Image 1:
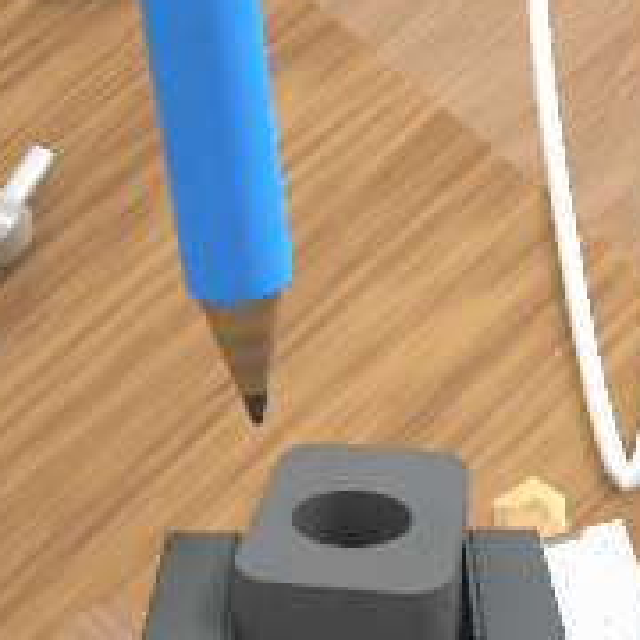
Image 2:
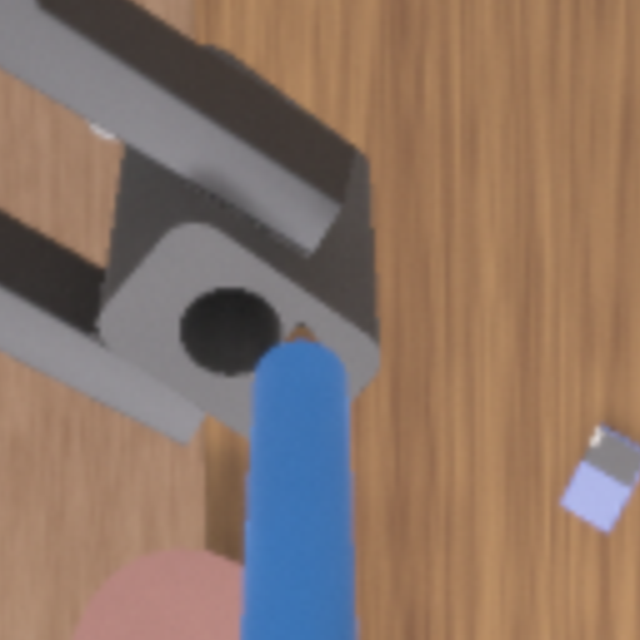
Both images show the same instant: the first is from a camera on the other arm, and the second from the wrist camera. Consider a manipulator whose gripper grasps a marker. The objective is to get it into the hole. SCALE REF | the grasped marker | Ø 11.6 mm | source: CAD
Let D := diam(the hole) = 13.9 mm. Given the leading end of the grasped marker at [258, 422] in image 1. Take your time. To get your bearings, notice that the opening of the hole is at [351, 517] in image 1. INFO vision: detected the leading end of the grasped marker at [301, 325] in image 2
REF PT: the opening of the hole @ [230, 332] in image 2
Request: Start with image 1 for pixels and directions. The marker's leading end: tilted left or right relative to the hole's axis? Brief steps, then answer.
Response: Leading end at [258, 422]
30 mm back along its center line: [221, 164]
If it were straight, that would be at [252, 157]
The difference has a component of 30.5 px left
At about 9.7 px/mm, that's 30.5 / 9.7 = 3.1 mm
Its tail end leans asin(3.1 / 30) = 6° that way, so its leading end points right
=> Right

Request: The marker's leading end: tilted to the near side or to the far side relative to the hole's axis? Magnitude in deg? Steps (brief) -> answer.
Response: If it were straight, the marker would be seen about 66° from end-on
It's seen about 63° from end-on
Its tail end leans 66 - 63 = 3° to the near side, so its leading end points to the far side
=> Far side, 3°

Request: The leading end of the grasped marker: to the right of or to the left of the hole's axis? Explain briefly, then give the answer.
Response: Leading end at [258, 422], hole at [351, 517]
Gap along the axis ≈ 9.6 mm
Pushed straight in, it lands at [259, 497]
Its miss has a component of 91.7 px left
Scale that way ≈ 8.75 px/mm
Offset = 91.7 / 8.75 = 10.5 mm
=> Left

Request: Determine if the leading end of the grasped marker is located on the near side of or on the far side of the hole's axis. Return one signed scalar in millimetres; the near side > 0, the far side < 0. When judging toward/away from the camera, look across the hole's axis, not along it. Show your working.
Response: Image 1: leading end at [258, 422], hole at [351, 517]
Image 2: leading end at [301, 325], hole at [230, 332]
Let g be the gap along the axis, d the offset away from image 1's camera, and s the offset to the right in image 1
s ≈ -10.5 mm
In image 1 it looks 10.6 mm out along the axis: 0.89 g + 0.46 d + 0.02 s = 10.6
In image 2 it looks 9.1 mm across the axis (right is positive): 0.9 d - 0.43 s = 9.1
Solving: g = 9.5 mm, d = 5.1 mm
=> -5.1
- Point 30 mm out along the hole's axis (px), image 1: [354, 260]
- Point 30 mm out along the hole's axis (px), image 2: [224, 459]
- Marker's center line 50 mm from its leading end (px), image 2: [299, 514]
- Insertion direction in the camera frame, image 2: [0.01, -0.66, 0.75]
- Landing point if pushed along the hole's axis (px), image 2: [301, 288]

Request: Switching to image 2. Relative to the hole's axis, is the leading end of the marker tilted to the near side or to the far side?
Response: Far side

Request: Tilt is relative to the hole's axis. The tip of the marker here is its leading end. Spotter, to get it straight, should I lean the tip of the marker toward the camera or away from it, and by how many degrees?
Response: Toward the camera, 7°
